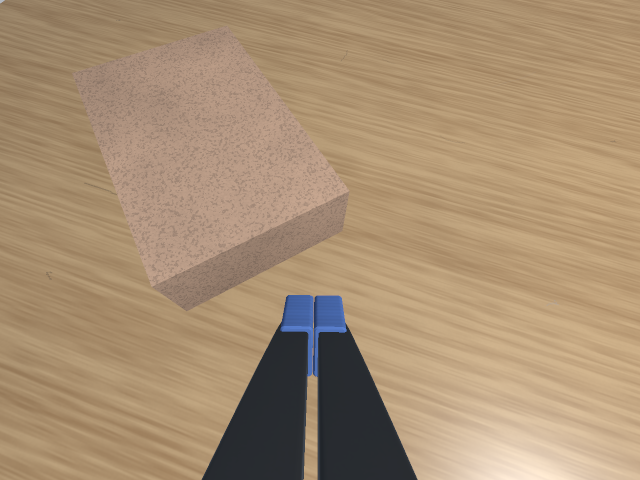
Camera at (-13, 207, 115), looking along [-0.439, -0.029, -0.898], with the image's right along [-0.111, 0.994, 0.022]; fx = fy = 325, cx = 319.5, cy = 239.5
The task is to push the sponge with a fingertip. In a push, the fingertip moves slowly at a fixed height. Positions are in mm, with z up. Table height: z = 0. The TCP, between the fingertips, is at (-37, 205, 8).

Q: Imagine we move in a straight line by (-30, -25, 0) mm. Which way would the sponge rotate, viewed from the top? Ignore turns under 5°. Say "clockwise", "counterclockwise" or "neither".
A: neither

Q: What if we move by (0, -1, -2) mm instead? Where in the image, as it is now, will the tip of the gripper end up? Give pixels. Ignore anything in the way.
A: (311, 318)
